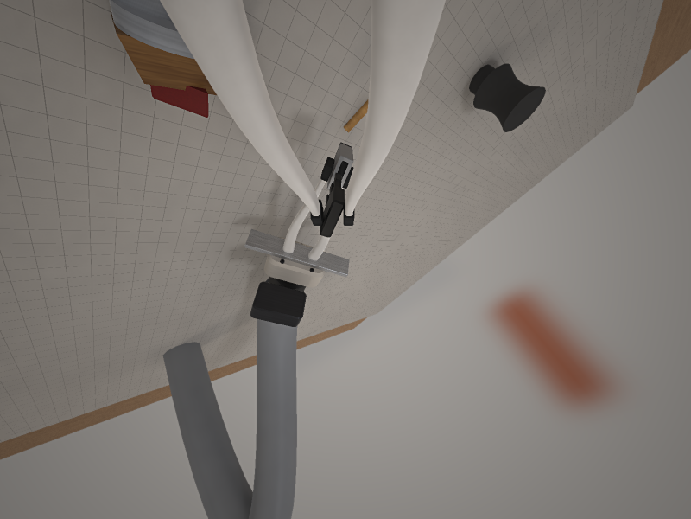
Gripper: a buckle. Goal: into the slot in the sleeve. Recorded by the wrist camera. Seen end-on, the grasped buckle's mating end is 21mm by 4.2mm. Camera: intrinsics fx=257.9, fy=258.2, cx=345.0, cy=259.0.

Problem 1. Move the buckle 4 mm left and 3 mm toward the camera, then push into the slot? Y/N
No. That move goes the wrong way. Shift the buckle 4 mm right and 3 mm toward the camera. Then guide it straight in.
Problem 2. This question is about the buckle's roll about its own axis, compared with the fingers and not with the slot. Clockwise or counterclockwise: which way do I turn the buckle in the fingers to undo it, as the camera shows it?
counterclockwise
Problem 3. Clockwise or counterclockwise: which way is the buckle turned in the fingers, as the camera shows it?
clockwise
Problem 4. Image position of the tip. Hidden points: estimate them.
[333, 186]
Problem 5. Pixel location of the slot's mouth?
[339, 175]
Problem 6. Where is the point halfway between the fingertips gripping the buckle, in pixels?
[333, 216]
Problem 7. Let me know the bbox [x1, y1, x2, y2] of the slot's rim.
[331, 160, 349, 190]
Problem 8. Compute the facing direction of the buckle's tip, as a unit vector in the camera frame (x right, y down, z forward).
[-0.01, -0.65, 0.76]
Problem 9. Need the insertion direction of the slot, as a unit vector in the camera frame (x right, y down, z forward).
[-0.01, -0.65, 0.76]
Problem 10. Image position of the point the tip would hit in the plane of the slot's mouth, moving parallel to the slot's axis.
[334, 178]
